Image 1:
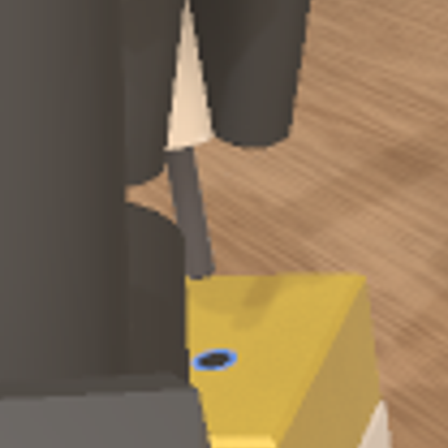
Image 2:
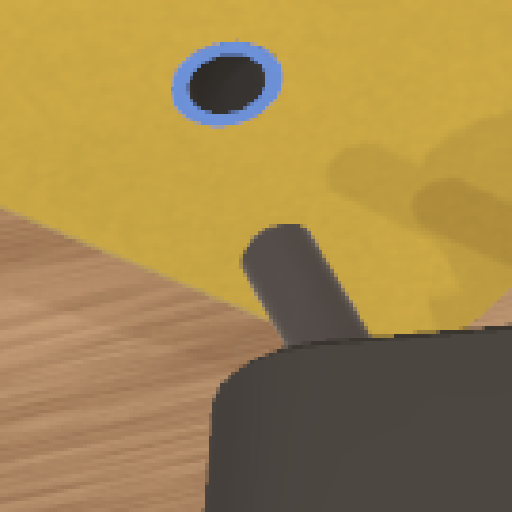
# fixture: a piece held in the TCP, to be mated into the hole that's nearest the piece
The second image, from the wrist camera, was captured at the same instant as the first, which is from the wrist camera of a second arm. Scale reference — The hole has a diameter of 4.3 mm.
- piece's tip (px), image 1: [201, 277]
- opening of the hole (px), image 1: [214, 360]
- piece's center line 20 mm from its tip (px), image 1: [174, 128]
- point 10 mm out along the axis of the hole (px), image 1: [204, 293]
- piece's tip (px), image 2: [271, 243]
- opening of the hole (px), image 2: [227, 84]
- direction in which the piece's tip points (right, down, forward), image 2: [-0.44, -0.72, 0.54]
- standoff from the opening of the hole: 12.4 mm
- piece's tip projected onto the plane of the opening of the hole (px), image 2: [226, 83]
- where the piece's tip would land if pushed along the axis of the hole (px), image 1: [214, 360]
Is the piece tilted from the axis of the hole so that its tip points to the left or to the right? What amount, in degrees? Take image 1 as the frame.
right, 1°
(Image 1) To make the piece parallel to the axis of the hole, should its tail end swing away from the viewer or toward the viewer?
toward
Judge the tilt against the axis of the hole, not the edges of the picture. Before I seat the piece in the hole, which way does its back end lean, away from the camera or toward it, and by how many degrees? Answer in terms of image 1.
Away from the camera, by 12 degrees.
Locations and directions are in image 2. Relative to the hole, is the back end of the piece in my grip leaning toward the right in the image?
Yes
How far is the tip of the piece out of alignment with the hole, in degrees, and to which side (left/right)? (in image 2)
11 degrees, left
